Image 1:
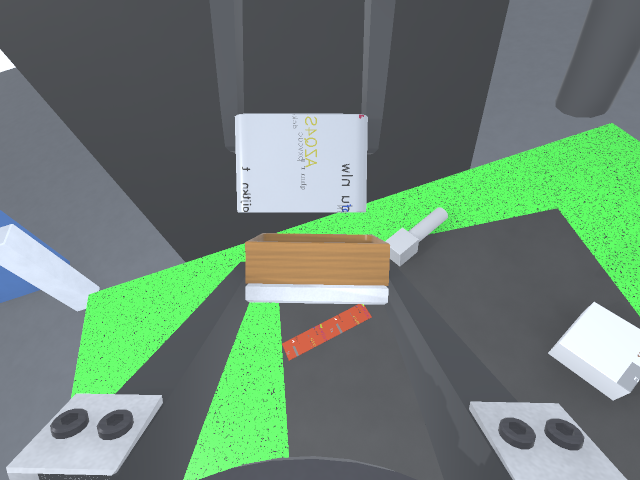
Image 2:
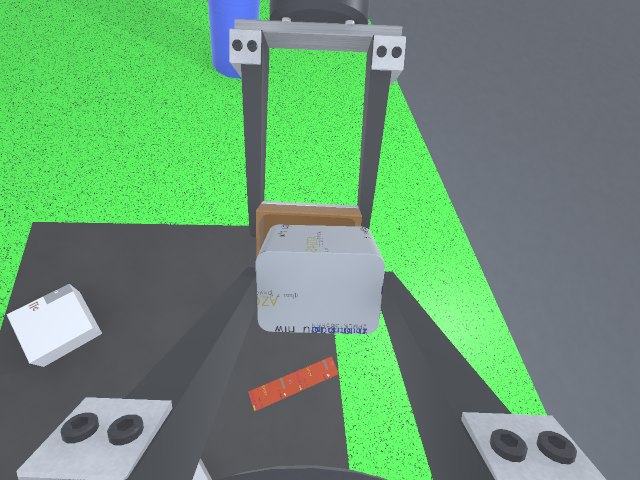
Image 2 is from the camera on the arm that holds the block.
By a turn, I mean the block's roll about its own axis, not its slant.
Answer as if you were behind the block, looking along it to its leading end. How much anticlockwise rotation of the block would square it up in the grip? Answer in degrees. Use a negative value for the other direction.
0.0
